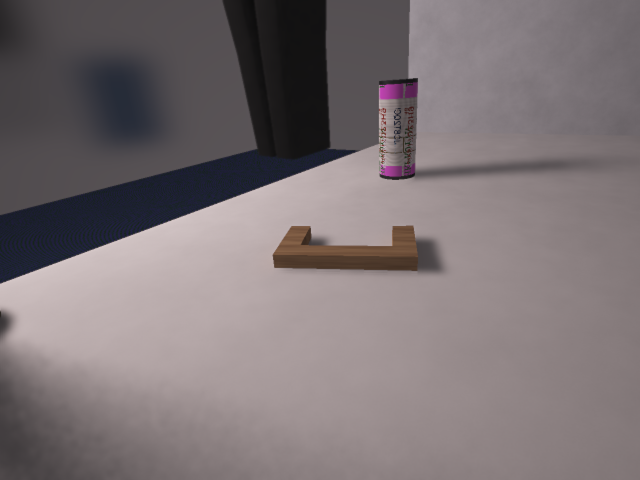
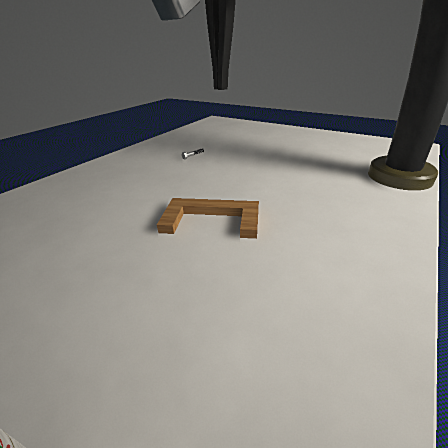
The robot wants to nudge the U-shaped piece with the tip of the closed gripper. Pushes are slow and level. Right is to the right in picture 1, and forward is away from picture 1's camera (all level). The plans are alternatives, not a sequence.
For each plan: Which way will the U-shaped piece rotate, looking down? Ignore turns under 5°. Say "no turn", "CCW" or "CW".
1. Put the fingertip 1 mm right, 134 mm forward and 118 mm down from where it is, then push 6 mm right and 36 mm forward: CW
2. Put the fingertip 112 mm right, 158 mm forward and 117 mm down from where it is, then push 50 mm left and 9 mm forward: no turn
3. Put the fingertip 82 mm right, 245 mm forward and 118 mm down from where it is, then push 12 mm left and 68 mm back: CW
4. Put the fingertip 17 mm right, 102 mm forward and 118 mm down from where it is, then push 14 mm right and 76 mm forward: CCW
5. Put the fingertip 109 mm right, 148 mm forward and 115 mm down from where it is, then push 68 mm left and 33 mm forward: CCW
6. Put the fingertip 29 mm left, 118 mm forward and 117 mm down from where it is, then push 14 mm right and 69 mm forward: CW
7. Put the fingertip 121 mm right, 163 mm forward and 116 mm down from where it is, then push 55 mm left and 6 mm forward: no turn
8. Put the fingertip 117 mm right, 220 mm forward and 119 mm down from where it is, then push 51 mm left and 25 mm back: no turn
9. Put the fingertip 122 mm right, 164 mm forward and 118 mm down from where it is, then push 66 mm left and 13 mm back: CW
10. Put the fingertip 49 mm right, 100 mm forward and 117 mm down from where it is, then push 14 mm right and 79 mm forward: CCW
